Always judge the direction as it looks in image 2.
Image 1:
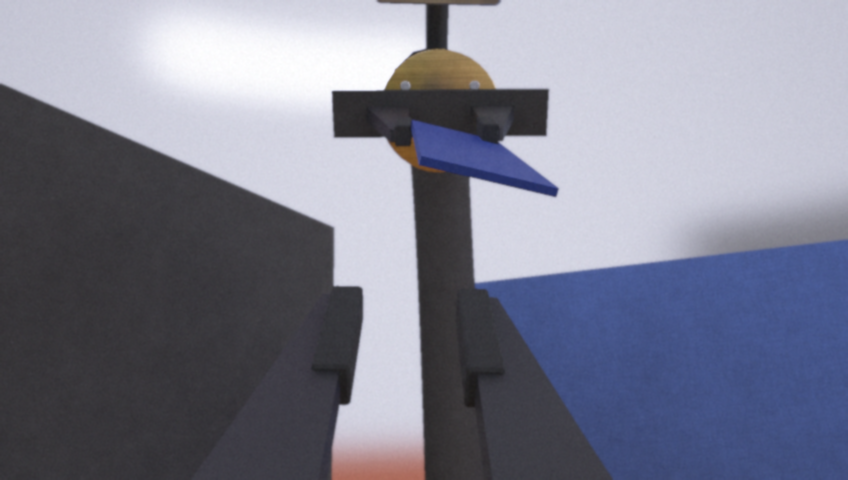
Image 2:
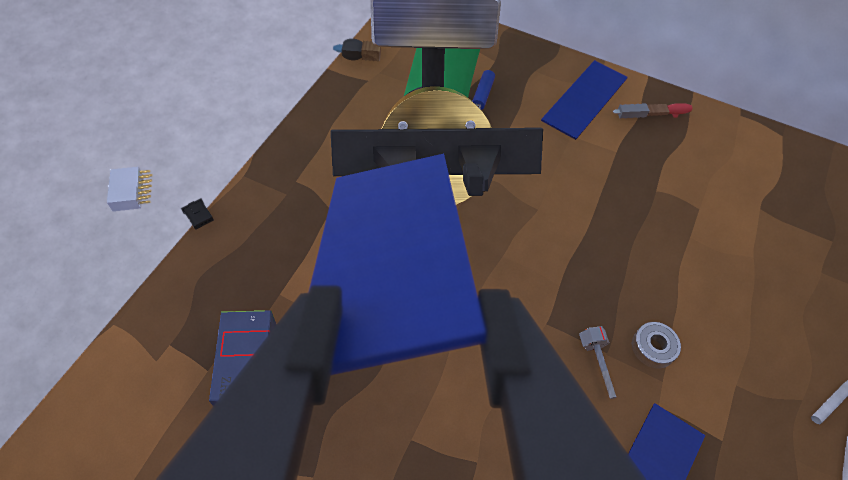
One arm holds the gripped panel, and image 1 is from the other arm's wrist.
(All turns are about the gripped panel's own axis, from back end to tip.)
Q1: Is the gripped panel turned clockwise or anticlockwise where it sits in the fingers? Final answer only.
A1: Anticlockwise
